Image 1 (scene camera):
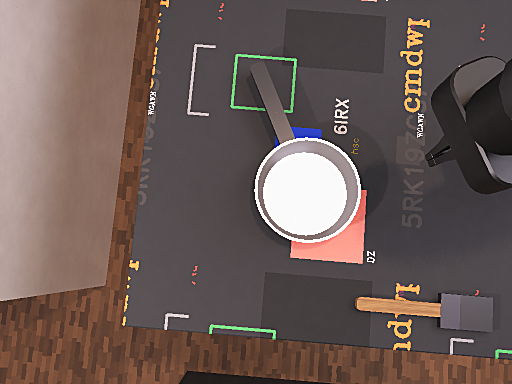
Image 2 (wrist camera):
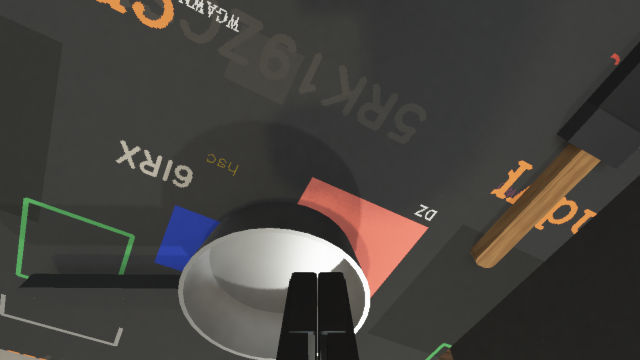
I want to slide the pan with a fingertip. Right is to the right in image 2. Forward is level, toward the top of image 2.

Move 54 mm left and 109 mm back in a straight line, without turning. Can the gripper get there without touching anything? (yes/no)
yes
